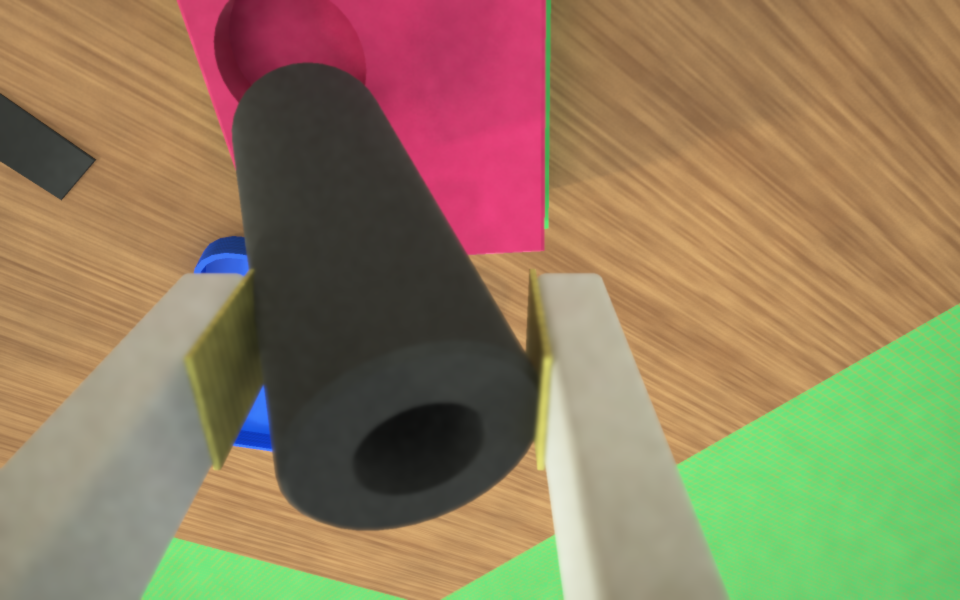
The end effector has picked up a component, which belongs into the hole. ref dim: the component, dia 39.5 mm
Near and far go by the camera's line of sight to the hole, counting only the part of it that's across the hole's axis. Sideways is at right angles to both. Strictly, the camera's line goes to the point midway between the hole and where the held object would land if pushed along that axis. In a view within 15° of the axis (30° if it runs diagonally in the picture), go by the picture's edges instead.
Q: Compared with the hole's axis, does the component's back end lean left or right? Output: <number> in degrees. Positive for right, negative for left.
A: 16
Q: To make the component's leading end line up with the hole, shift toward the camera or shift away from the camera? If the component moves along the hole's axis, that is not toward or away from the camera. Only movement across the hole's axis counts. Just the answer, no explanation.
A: toward
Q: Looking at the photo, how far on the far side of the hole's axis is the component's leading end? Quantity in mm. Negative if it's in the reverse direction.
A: 8
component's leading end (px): (312, 138)
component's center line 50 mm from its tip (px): (348, 241)
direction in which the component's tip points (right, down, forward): [-0.34, -0.61, 0.71]
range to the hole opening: 18.3 cm
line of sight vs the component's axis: 25°
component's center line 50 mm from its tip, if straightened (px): (261, 246)
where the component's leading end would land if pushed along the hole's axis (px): (322, 116)
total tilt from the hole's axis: 20°
